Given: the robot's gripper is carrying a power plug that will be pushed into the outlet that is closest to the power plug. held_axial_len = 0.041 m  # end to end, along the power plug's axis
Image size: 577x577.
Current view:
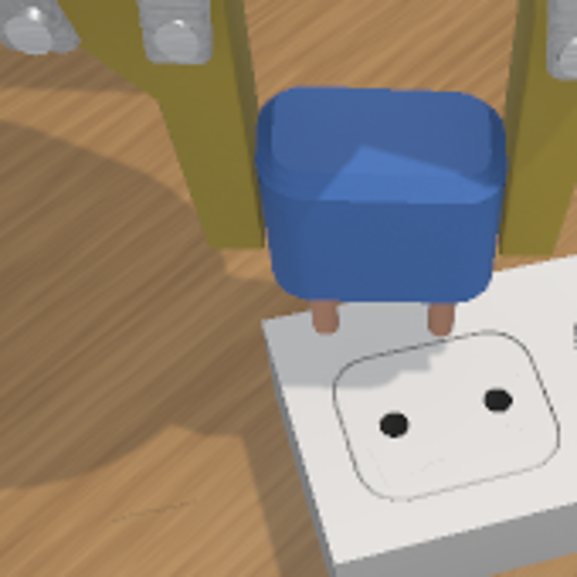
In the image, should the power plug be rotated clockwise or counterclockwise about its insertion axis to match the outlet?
counterclockwise
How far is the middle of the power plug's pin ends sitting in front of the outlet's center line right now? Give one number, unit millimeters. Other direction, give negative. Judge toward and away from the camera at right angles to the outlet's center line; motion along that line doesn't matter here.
-8.8
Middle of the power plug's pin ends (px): [383, 327]
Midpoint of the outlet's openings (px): [446, 412]
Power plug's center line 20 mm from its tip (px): [383, 242]
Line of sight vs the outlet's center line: 32.8°
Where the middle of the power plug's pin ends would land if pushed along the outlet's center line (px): [383, 366]
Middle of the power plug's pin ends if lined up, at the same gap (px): [450, 375]
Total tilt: 0.0°
